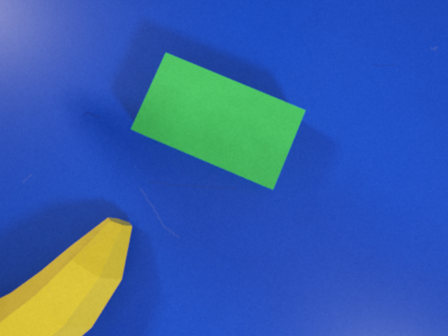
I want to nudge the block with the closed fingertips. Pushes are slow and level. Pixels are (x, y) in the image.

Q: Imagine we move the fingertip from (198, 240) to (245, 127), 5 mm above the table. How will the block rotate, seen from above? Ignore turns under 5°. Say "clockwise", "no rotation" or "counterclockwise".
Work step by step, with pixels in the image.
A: In the image, it goes mostly up.
The center of mass is at (219, 123).
The push's line passes right of the center of mass.
Pushing up, right of the center of mass, turns it counterclockwise.
Answer: counterclockwise
